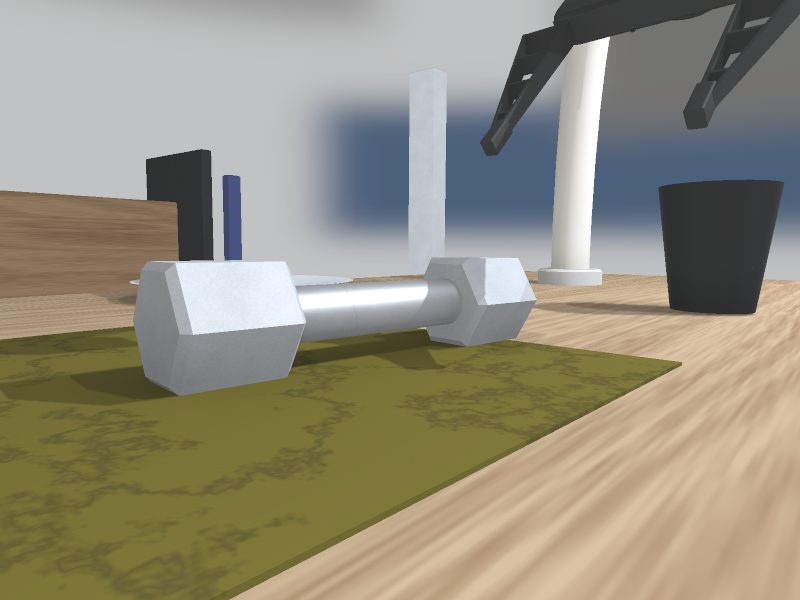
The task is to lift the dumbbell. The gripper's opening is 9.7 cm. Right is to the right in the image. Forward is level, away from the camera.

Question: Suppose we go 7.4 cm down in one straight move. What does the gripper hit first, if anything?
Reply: The dumbbell
